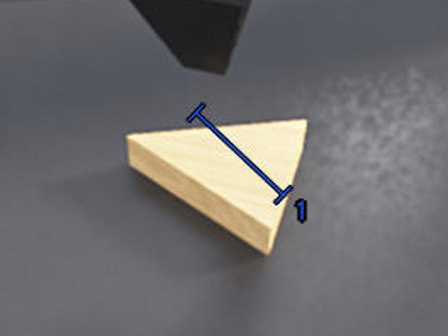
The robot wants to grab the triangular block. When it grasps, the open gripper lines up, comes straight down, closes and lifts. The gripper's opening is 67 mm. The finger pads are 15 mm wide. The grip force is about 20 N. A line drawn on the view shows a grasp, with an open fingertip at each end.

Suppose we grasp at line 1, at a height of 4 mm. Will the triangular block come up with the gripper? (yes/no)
no
